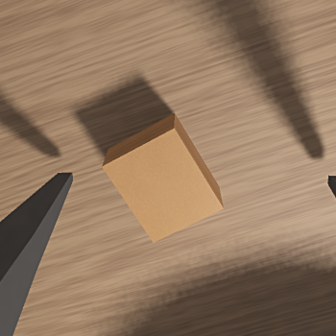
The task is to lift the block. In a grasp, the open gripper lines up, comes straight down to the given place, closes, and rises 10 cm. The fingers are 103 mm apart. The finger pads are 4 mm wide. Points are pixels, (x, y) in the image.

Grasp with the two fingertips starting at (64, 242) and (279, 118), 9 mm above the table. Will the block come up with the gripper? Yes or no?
Yes
